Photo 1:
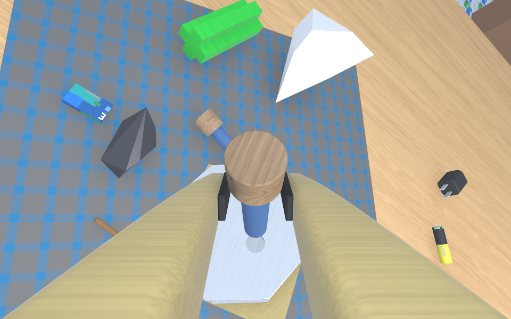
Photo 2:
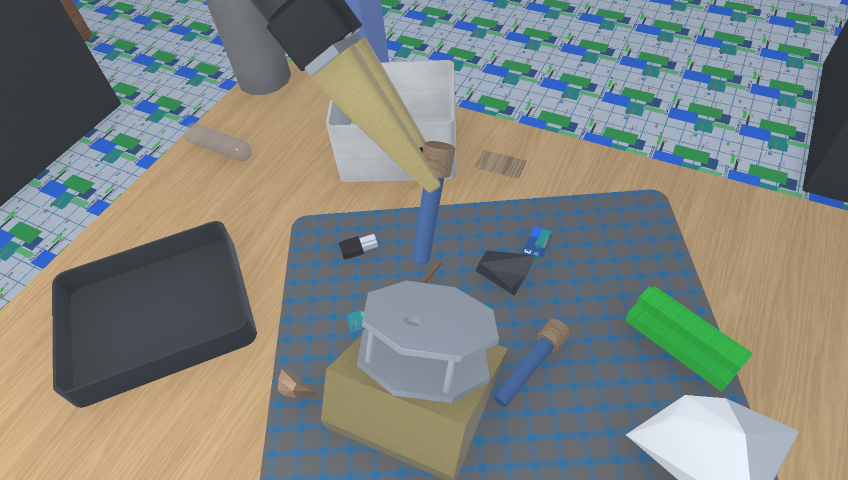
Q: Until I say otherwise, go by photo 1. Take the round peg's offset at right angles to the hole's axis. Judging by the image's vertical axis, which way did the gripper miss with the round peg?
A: Down
